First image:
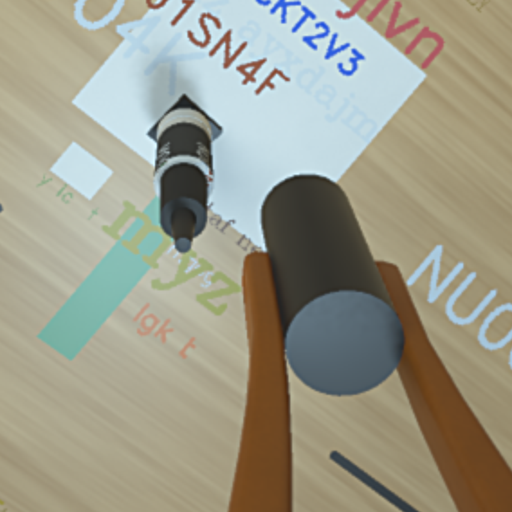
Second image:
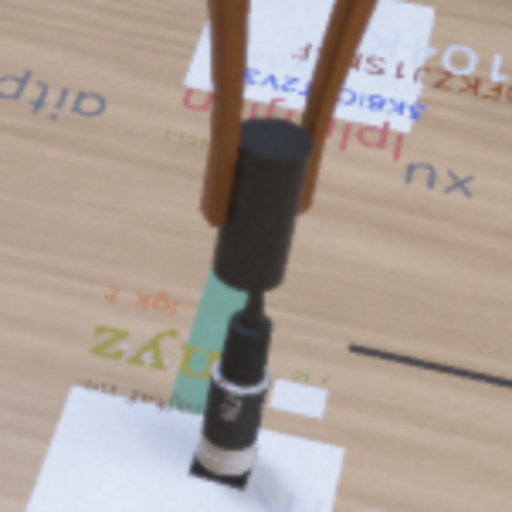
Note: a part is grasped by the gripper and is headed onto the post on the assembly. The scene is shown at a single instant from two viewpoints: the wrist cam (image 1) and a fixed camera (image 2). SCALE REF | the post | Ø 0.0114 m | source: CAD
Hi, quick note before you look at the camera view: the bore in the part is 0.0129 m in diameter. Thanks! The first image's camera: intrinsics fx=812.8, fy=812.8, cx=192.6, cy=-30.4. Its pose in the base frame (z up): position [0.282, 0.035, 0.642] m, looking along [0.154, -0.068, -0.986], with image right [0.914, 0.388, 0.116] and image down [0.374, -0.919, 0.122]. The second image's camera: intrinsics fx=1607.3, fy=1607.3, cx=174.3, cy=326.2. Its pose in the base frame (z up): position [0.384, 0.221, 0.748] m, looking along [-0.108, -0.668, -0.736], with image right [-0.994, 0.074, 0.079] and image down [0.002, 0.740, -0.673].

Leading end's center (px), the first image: (305, 215)
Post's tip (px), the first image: (183, 245)
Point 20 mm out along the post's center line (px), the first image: (182, 309)
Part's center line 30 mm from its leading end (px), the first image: (341, 332)
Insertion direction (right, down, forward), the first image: [-0.01, -0.24, 0.97]
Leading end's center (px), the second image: (248, 270)
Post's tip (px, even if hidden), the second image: (257, 288)
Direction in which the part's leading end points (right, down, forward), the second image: [-0.12, 0.76, 0.64]
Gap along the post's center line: 26.2 mm
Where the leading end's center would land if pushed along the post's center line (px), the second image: (229, 368)
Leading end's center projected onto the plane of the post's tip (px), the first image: (286, 144)
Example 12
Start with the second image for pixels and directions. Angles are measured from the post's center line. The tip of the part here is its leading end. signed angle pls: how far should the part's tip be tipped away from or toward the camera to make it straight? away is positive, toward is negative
-2°
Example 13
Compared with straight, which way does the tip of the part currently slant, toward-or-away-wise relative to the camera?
Away from the camera
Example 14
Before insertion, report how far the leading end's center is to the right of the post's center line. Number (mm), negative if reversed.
-2.8
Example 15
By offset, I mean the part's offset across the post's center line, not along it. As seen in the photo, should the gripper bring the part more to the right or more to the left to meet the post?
It should bring it more to the right.
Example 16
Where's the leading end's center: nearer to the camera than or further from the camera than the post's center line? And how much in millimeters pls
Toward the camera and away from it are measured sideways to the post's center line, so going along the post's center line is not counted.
Nearer, 30.1 mm
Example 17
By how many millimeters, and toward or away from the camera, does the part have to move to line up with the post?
30.1 mm away from the camera.
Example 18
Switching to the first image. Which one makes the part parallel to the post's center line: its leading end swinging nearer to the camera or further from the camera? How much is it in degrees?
Nearer, 1°
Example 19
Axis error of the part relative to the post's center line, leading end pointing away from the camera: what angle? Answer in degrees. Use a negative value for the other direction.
1
